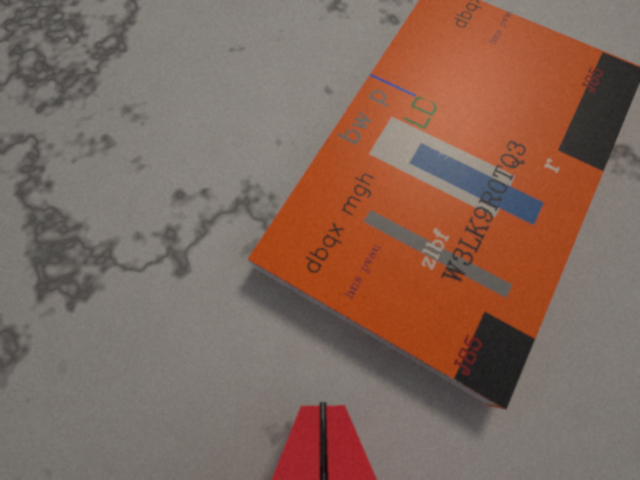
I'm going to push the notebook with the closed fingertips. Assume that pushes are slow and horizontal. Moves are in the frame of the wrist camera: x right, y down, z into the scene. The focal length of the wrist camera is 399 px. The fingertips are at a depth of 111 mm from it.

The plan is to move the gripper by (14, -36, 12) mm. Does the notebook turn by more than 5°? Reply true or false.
false

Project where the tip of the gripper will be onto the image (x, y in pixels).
(367, 288)

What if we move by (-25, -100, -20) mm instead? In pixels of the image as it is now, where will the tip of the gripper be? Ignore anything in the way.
(213, 21)
